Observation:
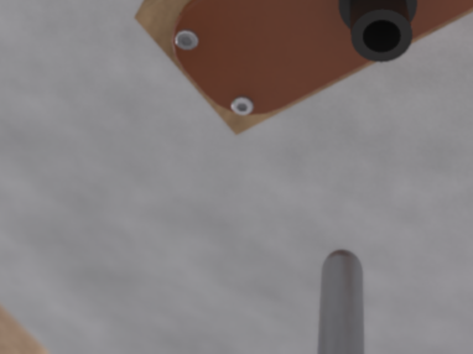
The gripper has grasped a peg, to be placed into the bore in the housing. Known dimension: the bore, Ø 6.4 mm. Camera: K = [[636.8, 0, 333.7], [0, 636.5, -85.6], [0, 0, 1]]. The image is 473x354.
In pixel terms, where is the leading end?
x=342, y=254

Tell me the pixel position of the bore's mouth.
x=381, y=36

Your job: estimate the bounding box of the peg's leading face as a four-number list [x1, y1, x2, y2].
[333, 247, 351, 261]

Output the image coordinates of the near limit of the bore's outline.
x=380, y=19

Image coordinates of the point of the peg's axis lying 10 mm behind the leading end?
x=341, y=329

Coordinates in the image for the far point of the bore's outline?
x=382, y=52

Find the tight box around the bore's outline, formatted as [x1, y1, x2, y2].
[362, 19, 400, 52]

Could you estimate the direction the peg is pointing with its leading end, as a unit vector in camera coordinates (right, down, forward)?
[0.03, -0.38, 0.93]

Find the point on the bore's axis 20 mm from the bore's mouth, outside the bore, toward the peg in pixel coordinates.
x=391, y=116

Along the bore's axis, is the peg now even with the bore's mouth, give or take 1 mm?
No

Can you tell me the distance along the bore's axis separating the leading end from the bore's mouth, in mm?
30

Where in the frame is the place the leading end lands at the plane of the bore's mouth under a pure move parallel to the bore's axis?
x=340, y=104

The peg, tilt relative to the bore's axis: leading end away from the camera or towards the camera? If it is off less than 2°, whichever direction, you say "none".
none

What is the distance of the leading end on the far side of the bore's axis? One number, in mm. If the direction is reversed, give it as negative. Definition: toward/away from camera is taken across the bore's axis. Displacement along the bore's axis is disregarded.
13

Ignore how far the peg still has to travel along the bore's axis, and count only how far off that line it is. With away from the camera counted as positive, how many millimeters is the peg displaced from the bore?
13 mm

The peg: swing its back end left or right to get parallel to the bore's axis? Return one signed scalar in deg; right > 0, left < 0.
1.4

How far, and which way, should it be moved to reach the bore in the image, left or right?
8 mm right

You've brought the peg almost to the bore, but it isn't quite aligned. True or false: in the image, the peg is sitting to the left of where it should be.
True

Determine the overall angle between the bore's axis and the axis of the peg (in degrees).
1.4
